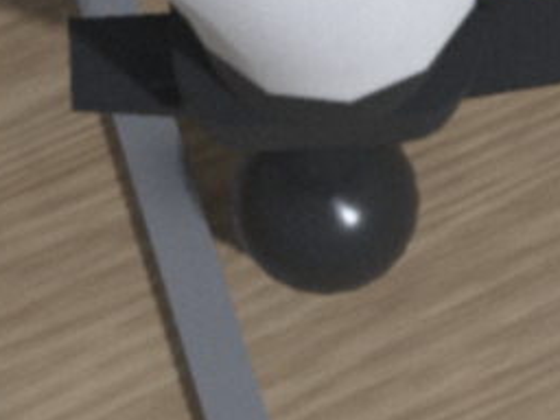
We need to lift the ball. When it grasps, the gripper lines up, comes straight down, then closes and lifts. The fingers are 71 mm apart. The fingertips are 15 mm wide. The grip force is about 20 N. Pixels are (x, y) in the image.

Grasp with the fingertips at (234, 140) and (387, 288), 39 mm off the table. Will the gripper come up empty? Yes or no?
No
